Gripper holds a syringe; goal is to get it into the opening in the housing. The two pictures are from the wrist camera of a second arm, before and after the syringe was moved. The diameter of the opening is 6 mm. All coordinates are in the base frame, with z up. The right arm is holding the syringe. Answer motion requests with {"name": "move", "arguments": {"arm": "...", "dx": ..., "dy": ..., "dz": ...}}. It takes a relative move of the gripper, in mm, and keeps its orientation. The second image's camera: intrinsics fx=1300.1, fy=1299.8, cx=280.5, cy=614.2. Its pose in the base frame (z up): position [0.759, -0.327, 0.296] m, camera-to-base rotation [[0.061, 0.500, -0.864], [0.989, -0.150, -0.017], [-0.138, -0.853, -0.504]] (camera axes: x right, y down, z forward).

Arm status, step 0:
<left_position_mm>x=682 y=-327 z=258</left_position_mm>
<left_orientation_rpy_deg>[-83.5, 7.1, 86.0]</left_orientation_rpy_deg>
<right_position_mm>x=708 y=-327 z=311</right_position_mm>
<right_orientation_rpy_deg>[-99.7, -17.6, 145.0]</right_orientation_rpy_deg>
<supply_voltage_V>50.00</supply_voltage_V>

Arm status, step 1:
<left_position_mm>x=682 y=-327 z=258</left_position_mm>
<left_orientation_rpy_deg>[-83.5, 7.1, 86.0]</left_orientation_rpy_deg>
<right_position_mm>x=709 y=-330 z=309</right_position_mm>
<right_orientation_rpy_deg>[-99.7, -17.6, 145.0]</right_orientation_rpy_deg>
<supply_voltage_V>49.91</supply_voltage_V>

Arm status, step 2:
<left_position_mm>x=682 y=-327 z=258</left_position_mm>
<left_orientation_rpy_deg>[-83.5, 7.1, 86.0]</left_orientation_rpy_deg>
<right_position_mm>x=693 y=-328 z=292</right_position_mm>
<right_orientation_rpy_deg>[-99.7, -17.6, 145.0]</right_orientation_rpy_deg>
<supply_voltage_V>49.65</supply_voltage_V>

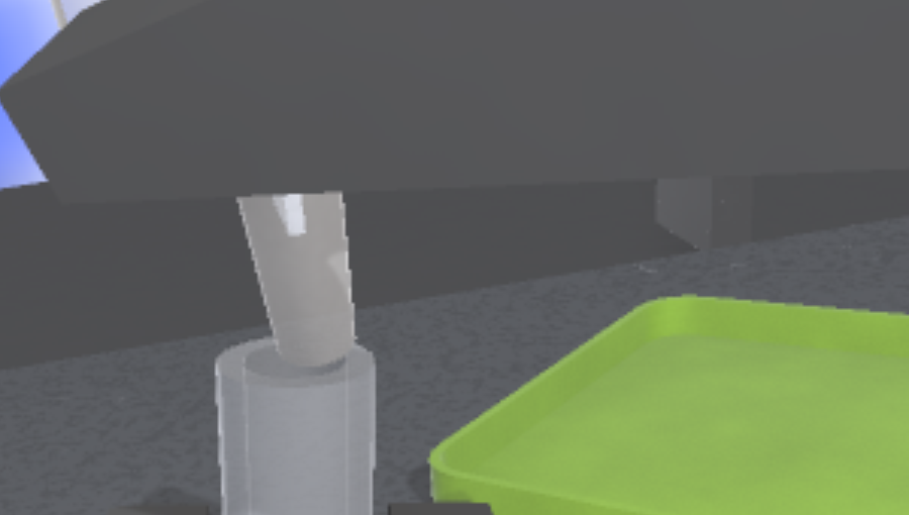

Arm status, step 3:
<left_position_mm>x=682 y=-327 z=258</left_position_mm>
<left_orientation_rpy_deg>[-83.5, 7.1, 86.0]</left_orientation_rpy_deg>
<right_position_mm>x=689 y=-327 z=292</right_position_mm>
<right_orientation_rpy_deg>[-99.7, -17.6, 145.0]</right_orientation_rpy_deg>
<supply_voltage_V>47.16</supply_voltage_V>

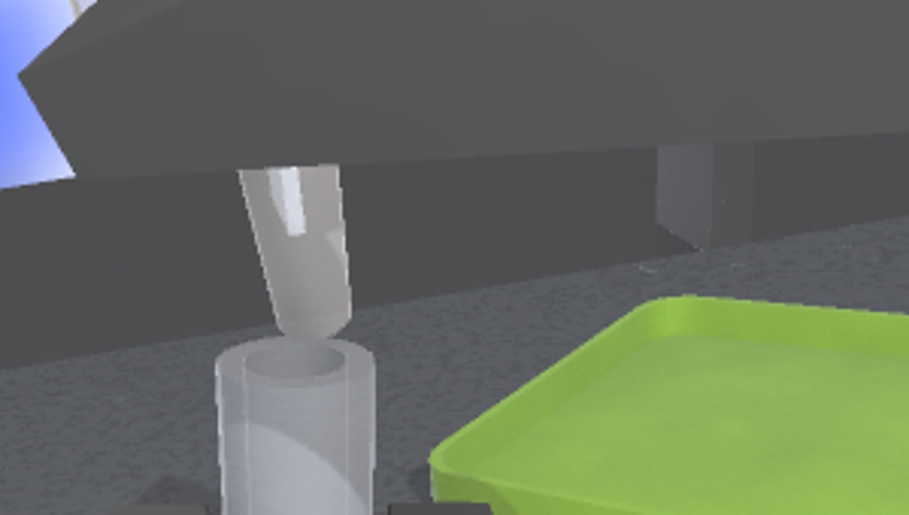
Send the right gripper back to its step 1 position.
{"name": "move", "arguments": {"arm": "right", "dx": 20, "dy": -3, "dz": 17}}
